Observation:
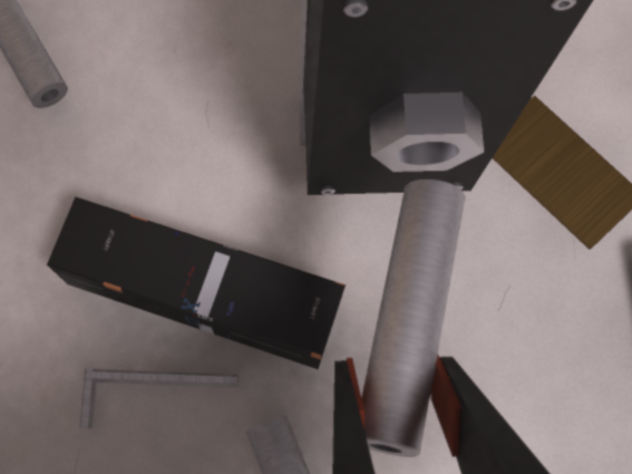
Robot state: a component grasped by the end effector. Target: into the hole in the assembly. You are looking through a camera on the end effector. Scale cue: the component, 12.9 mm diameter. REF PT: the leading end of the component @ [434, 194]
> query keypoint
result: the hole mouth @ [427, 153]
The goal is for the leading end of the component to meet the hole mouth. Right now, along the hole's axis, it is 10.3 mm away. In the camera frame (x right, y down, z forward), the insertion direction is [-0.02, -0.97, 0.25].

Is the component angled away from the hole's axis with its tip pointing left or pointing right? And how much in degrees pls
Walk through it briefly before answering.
Tip at [434, 194]
50 mm back along its center line: [390, 422]
If it were straight, that would be at [452, 433]
The difference has a component of 59.5 px left
At about 5.2 px/mm, that's 59.5 / 5.2 = 11.4 mm
Its back end leans asin(11.4 / 50) = 13° that way, so its tip points right
So: Right, 13°
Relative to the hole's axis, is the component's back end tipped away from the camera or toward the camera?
Toward
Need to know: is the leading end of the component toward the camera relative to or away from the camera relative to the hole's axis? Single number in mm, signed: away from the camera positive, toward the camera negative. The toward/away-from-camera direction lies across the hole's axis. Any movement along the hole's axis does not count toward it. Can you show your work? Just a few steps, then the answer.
Tip at [434, 194], hole at [427, 153]
Gap along the axis ≈ 10.3 mm
Pushed straight in, it lands at [431, 149]
Its miss has a component of 4.3 px toward the camera
Scale that way ≈ 1.69 px/mm
Offset = 4.3 / 1.69 = 2.5 mm
So: -2.5
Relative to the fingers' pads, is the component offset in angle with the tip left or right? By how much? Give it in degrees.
Right, 16°
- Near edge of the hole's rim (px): [426, 141]
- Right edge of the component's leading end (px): [465, 197]
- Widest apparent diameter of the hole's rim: 64 px
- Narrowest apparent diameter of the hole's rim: 23 px
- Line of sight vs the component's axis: 63°
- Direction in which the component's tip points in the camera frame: [0.24, -0.91, 0.34]
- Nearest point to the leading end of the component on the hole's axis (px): [430, 198]
